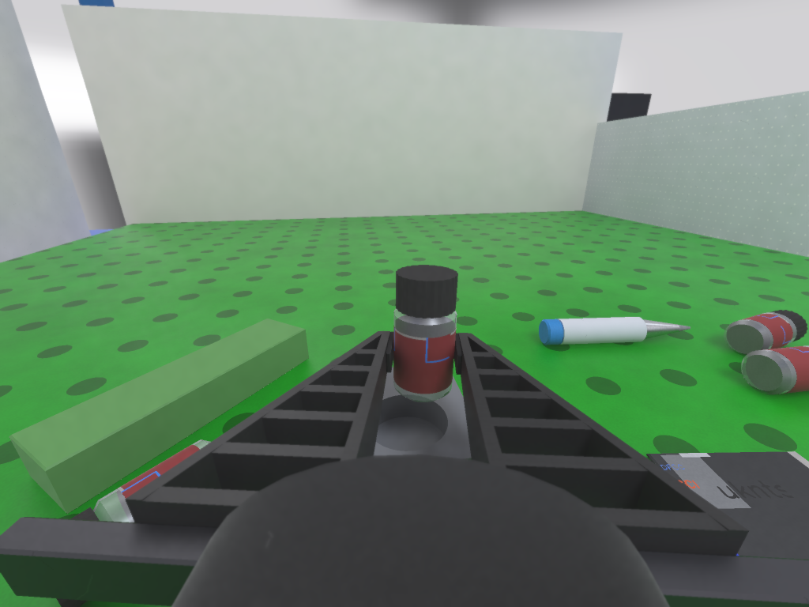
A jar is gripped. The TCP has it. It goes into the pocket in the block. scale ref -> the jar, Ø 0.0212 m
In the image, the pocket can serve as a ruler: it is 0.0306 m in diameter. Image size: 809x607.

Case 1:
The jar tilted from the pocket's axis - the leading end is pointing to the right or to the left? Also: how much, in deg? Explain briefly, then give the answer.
Leading end at (422, 388)
30 mm back along its center line: (425, 312)
If it were straight, that would be at (423, 313)
The difference has a component of 1.8 px to the right
At about 2.98 px/mm, that's 1.8 / 2.98 = 0.6 mm
Its upper end leans asin(0.6 / 30) = 1° that way, so its leading end points to the left
Answer: 1° left
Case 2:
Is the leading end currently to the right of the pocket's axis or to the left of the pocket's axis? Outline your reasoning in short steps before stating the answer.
Leading end at (422, 388), pocket at (406, 419)
Gap along the axis ≈ 12.0 mm
Pushed straight in, it lands at (422, 414)
Its miss has a component of 15.3 px to the right
Scale that way ≈ 2.66 px/mm
Offset = 15.3 / 2.66 = 5.8 mm
Answer: right
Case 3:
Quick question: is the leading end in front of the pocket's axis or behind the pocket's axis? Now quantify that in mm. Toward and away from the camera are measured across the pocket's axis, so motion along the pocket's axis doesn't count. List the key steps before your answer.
Leading end at (422, 388), pocket at (406, 419)
Gap along the axis ≈ 12.0 mm
Pushed straight in, it lands at (422, 414)
Its miss has a component of 5.5 px away from the viewer
Scale that way ≈ 1.79 px/mm
Offset = 5.5 / 1.79 = 3.1 mm
Answer: 3.1 mm behind
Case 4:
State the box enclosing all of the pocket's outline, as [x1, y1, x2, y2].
[365, 394, 447, 451]
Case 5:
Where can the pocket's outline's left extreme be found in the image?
(365, 419)
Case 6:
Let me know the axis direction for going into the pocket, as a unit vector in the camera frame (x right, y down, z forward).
[0.01, 0.93, 0.37]
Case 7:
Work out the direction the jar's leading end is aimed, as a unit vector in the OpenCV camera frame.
[-0.01, 0.94, 0.35]
